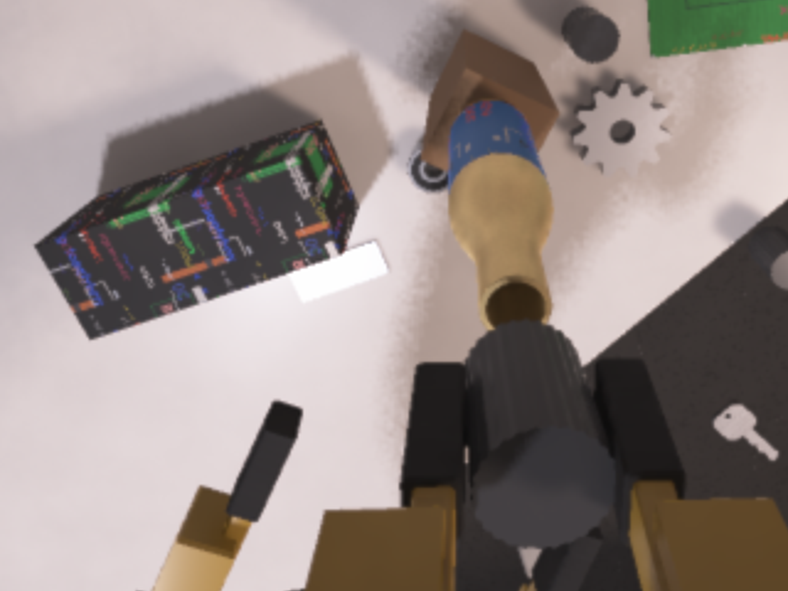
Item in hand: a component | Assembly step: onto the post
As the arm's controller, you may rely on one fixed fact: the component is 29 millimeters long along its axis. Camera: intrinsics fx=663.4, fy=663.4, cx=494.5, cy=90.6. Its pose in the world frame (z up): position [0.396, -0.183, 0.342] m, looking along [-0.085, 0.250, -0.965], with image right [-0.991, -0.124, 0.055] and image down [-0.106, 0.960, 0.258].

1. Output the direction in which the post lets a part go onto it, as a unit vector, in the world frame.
[0.00, 0.00, -1.00]
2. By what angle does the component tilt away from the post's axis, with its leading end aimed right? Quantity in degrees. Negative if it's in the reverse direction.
-2
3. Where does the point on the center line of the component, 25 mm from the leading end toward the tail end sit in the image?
x=541, y=469
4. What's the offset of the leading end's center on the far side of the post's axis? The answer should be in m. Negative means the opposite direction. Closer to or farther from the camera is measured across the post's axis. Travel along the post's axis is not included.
+0.005
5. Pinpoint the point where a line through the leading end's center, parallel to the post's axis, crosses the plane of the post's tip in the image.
x=515, y=327
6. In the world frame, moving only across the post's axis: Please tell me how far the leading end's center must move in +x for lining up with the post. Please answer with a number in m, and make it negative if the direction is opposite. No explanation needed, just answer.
+0.001
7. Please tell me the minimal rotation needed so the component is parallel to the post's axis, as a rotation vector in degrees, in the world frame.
[-1, 2, 0]
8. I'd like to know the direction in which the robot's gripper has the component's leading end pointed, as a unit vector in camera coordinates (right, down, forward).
[-0.09, -0.25, 0.96]
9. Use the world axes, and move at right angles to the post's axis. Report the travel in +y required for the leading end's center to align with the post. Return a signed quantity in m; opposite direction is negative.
-0.005
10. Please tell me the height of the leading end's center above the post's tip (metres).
0.015 m
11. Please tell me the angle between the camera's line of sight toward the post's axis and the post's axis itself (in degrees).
34 deg
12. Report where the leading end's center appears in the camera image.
x=521, y=372
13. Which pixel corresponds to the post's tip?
x=515, y=309
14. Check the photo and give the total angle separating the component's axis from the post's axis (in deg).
2 deg
